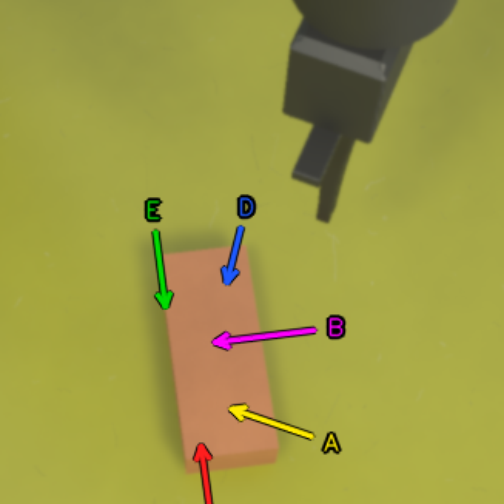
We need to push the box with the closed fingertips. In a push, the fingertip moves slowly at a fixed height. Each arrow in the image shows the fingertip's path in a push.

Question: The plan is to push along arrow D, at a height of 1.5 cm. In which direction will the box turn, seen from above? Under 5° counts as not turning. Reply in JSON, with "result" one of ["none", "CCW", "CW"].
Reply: {"result": "none"}
